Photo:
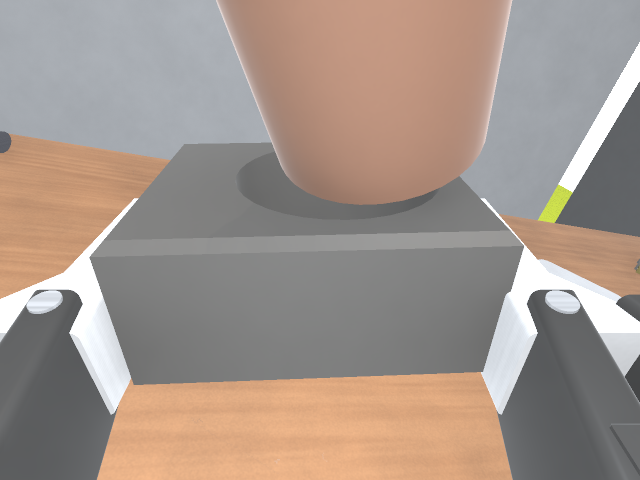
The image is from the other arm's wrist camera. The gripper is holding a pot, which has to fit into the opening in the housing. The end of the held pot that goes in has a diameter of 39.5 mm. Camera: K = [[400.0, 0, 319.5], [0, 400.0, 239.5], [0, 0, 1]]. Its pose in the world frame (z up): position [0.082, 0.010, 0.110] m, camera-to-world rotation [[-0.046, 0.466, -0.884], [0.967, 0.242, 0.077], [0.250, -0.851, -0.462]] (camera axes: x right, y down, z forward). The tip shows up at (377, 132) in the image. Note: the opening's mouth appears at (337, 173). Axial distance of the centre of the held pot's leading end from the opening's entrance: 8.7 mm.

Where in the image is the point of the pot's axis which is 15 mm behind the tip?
(369, 56)

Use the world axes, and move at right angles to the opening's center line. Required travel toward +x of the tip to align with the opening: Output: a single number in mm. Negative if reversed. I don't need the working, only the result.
-0.5

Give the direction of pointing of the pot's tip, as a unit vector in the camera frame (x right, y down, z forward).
[0.19, 0.65, 0.74]

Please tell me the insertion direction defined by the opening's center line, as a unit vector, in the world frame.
[-0.04, 0.25, -0.97]

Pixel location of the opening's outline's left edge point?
(239, 170)

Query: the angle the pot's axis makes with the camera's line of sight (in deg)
55

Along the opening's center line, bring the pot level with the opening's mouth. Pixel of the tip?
(374, 175)

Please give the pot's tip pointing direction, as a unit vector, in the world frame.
[-0.36, 0.40, -0.84]

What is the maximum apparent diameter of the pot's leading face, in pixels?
208

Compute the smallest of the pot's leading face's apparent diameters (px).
122

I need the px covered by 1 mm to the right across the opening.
4.8

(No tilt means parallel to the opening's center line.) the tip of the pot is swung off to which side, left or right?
right

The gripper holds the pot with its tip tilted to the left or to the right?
The tip is tilted to the right.

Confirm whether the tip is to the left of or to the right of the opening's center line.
Right

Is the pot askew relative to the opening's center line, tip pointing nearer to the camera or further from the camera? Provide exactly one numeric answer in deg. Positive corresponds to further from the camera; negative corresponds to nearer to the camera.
20

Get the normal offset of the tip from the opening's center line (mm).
7.6
